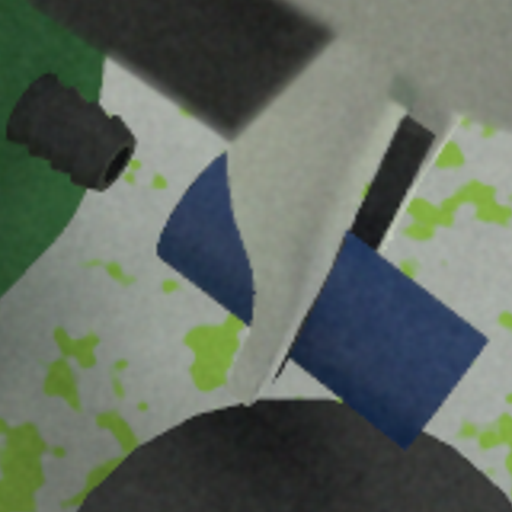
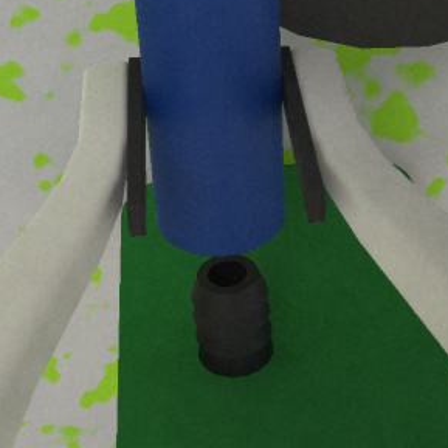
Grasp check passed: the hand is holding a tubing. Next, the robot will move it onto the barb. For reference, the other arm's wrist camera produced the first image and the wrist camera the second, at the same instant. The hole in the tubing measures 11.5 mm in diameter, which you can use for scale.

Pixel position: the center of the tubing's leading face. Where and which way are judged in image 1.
x=197, y=203
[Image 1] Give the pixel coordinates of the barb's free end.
x=117, y=164
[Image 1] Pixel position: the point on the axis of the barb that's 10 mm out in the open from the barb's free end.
x=178, y=206
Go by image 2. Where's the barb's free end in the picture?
x=227, y=273
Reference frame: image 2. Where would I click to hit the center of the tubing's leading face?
x=220, y=216
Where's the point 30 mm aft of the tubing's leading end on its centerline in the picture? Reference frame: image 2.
x=207, y=13
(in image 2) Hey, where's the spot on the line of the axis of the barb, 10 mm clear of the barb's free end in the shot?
x=221, y=216
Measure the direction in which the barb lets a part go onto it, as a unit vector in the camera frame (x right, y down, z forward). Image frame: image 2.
[0.09, 0.86, 0.50]
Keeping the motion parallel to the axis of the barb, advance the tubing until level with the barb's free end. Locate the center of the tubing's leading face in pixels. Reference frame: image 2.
x=228, y=288
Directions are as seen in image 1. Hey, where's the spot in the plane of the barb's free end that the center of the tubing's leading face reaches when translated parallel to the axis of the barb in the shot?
x=119, y=150
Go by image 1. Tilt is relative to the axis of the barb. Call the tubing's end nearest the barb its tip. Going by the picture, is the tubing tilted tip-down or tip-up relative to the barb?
tip-up
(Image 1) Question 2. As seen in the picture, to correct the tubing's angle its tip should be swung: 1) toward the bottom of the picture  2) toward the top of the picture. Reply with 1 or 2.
1
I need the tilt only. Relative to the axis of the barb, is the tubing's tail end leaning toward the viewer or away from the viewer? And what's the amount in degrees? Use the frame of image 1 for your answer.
toward, 1.1°
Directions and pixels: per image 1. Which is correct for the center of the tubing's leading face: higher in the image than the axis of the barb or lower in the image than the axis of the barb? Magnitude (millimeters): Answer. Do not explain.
higher, 1.7 mm
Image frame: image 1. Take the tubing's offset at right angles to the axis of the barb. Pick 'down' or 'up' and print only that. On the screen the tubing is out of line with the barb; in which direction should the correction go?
down
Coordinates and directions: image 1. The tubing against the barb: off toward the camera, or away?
toward the camera
